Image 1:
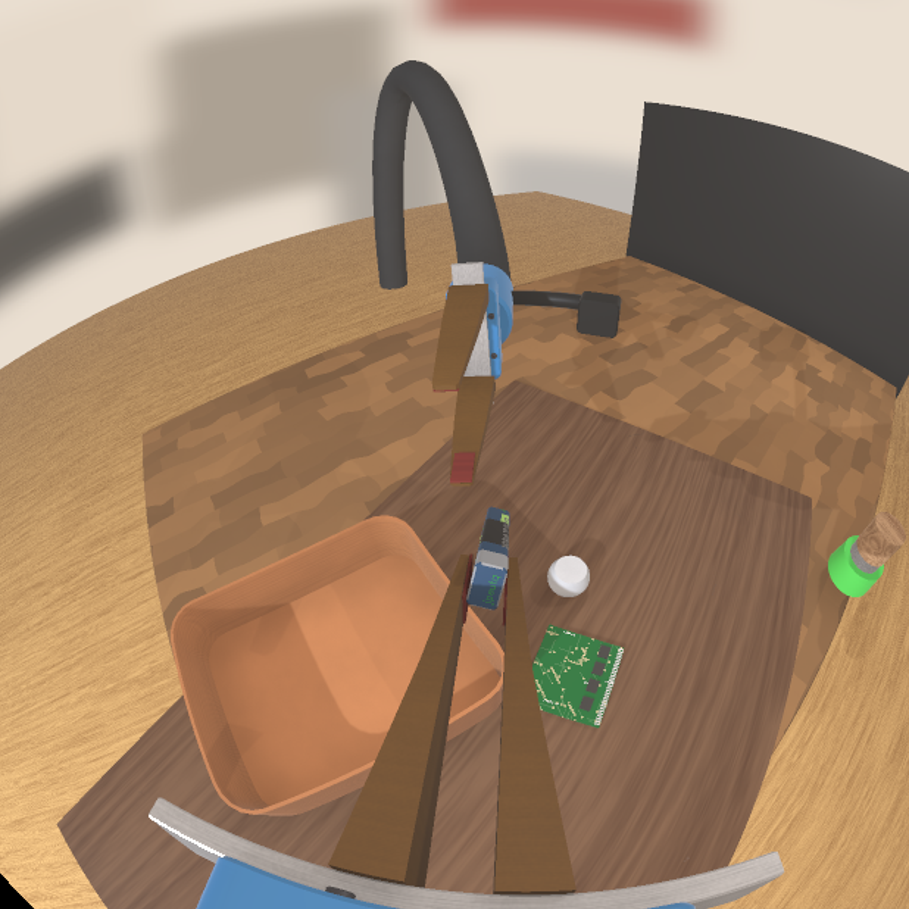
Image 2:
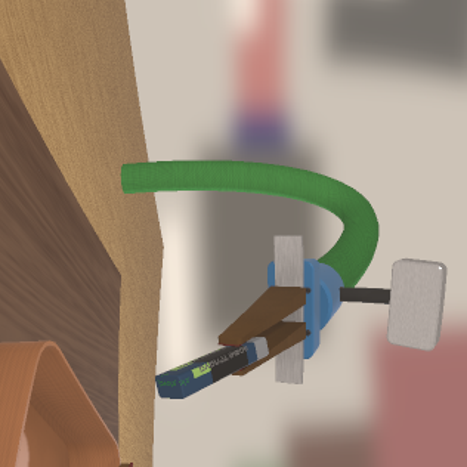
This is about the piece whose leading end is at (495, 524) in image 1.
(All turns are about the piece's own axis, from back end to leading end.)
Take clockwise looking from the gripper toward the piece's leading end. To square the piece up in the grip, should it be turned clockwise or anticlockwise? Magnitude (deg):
12° anticlockwise

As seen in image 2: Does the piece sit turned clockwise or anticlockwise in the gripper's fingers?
anticlockwise

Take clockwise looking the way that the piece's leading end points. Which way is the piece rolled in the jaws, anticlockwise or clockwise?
clockwise

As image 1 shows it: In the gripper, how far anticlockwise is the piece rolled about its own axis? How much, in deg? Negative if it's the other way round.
-12
